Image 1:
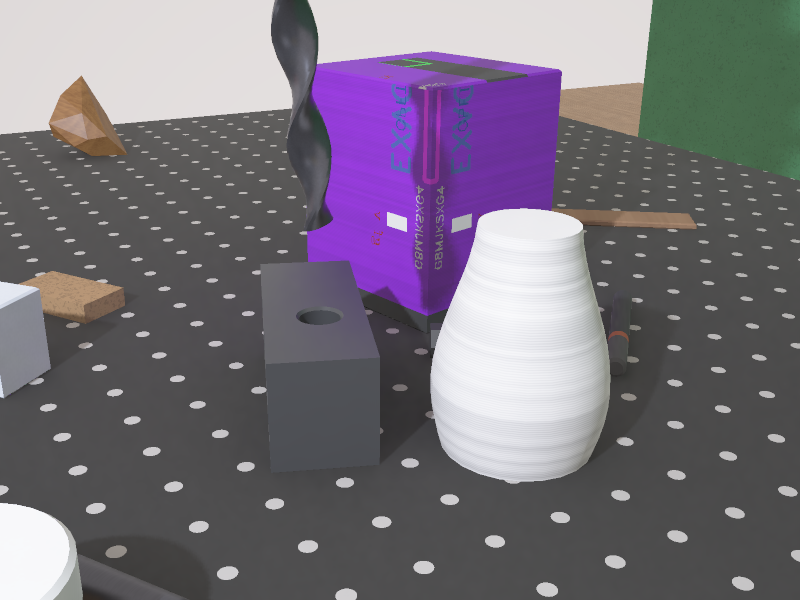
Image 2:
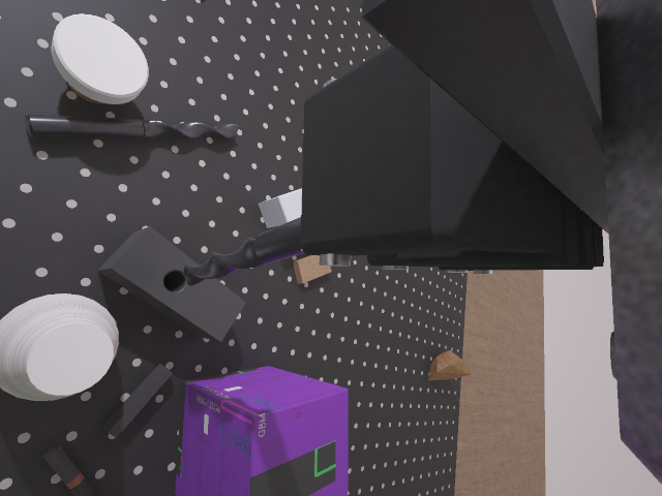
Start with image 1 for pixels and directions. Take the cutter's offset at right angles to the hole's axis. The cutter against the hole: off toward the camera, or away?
toward the camera

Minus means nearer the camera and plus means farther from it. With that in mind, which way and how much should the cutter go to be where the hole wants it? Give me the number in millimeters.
+4.4 mm

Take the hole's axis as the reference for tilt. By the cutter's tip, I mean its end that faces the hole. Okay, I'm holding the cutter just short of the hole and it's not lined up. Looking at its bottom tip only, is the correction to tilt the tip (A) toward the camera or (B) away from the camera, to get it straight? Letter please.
A

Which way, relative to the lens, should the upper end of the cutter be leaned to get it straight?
Away from the lens

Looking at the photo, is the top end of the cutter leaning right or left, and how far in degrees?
Left, 6°

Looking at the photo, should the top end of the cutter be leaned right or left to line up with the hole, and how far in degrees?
Right, 6°
